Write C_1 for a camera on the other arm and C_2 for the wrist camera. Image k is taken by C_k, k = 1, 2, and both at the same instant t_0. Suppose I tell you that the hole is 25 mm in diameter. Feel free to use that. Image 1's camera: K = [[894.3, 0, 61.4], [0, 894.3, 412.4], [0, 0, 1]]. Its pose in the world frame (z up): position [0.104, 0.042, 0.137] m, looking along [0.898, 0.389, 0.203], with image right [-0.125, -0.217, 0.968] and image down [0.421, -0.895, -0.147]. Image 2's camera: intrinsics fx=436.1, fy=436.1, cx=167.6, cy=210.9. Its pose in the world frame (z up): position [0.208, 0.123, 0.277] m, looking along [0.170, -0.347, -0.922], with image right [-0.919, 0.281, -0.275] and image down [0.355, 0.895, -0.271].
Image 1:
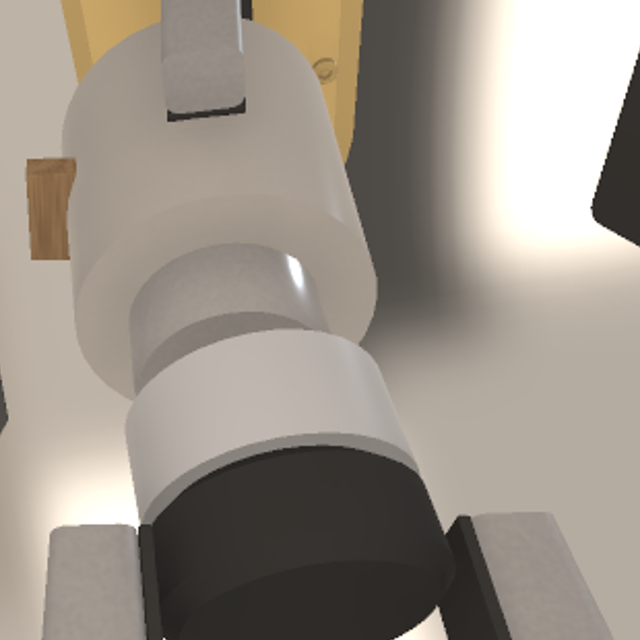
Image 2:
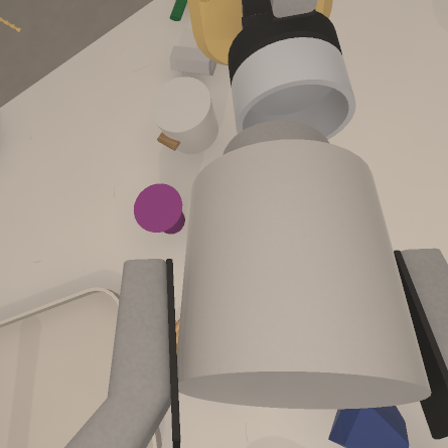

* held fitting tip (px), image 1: [234, 383]
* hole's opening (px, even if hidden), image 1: [252, 416]
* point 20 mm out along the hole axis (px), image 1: [216, 286]
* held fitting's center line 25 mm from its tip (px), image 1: [211, 252]
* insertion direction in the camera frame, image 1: [0.09, 0.80, -0.60]
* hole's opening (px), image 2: [294, 120]
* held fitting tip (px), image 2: [275, 154]
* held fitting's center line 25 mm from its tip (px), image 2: [282, 251]
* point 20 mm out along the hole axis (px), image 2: [308, 193]
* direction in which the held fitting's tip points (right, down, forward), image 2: [0.06, -0.86, 0.50]
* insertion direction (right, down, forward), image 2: [-0.03, -0.90, 0.44]
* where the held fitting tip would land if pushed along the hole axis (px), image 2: [269, 121]
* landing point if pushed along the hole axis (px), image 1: [251, 446]
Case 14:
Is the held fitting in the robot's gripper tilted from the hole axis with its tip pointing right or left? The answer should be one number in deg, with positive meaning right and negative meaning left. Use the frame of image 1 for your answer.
-3
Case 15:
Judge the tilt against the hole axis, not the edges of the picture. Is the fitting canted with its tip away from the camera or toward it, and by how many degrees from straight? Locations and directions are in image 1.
Tip toward the camera, 6°
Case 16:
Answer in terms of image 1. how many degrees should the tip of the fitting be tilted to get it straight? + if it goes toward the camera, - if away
-6°
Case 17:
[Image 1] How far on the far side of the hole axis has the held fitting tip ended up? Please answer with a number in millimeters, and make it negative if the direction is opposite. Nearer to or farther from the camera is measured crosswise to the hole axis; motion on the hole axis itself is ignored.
5.9
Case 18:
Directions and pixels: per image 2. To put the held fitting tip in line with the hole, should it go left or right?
right
